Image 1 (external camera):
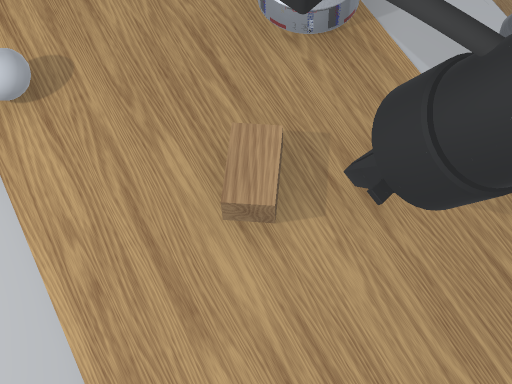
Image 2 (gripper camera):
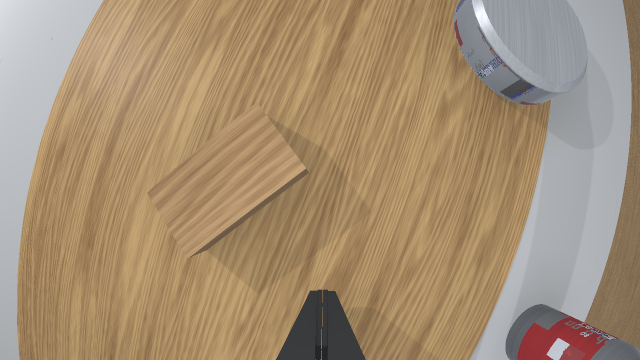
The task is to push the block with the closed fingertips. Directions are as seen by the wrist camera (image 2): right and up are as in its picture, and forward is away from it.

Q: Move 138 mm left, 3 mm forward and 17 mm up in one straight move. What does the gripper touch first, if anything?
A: Nothing

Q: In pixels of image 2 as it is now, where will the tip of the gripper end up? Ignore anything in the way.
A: (87, 245)
